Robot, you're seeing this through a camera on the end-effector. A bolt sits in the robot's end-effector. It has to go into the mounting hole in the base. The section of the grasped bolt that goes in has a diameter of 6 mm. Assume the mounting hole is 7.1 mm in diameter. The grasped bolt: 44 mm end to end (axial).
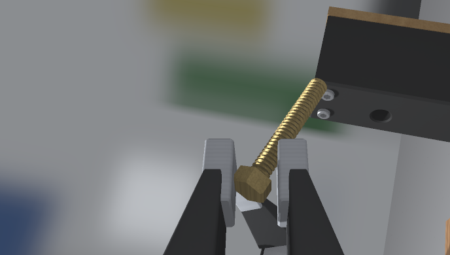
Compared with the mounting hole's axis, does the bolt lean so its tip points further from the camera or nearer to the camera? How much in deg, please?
Further, 5 degrees
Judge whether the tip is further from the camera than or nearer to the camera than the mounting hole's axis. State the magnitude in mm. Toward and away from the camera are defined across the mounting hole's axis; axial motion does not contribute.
Nearer, 26.3 mm
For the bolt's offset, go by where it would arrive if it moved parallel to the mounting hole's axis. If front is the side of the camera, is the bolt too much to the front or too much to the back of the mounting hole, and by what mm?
Too much to the front, 26.3 mm.
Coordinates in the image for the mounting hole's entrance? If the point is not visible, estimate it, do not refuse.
(380, 116)
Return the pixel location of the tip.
(319, 85)
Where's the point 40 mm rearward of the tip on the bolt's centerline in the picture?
(254, 180)
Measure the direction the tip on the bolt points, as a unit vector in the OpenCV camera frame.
[0.49, -0.72, 0.49]
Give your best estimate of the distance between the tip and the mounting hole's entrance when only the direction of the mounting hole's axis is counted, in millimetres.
10.8 mm
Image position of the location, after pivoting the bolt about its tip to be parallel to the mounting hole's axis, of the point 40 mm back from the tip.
(295, 199)
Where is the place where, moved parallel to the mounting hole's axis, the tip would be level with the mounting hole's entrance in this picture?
(324, 59)
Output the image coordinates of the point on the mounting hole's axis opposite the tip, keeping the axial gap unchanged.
(378, 140)
